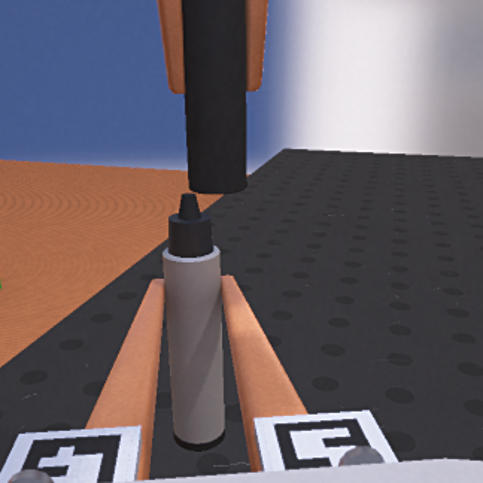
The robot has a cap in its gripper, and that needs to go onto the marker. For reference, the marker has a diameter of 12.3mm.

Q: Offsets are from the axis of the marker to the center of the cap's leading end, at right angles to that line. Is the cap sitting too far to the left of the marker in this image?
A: No

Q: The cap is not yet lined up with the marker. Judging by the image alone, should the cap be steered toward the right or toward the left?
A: Toward the left

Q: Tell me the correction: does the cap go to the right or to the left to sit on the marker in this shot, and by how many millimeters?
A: To the left, 7.7 millimeters

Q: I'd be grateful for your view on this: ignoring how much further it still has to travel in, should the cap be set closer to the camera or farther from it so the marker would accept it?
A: closer

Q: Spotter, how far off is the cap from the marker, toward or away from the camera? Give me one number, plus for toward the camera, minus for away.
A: -5.7 mm

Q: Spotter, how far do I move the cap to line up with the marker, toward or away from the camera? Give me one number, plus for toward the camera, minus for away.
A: +5.7 mm
